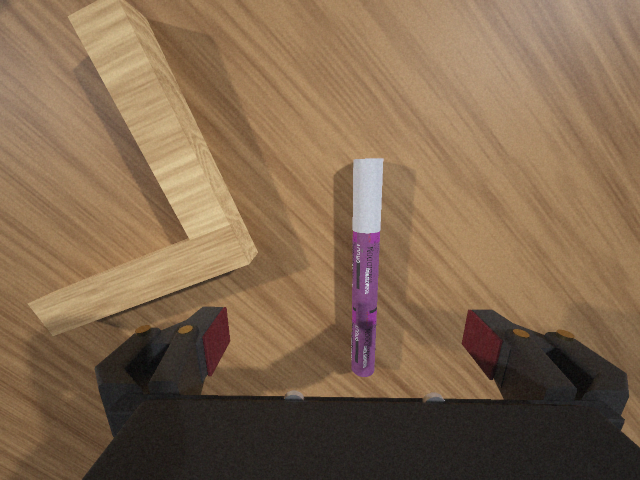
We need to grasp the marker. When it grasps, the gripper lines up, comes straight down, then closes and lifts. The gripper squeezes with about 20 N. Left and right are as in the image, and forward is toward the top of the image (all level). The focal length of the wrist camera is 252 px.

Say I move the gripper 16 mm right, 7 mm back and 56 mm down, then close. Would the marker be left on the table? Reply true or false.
false

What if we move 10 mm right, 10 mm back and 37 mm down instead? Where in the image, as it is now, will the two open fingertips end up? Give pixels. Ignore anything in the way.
(270, 301) and (444, 303)

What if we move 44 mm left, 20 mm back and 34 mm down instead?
(179, 318) and (352, 319)
